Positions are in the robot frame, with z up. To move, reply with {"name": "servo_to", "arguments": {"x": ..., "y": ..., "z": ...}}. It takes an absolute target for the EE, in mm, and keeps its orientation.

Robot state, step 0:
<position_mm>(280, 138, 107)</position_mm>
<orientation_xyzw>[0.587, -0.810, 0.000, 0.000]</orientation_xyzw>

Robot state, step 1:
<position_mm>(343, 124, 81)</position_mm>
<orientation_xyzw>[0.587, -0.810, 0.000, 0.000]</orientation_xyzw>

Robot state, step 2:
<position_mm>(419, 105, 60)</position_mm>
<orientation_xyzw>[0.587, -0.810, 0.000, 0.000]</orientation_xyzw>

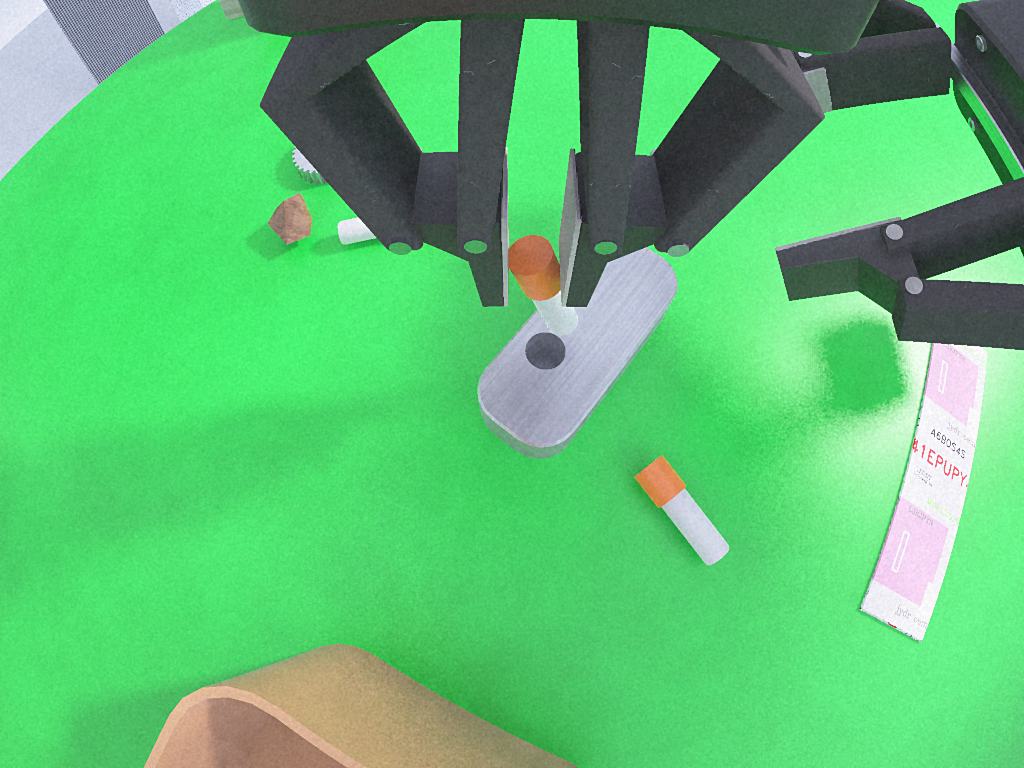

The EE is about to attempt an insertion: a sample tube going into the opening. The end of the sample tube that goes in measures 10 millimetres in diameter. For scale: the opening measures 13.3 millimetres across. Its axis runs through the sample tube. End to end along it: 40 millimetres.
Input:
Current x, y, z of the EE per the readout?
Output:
(419, 105, 60)

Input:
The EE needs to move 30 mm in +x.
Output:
{"name": "servo_to", "arguments": {"x": 449, "y": 105, "z": 60}}
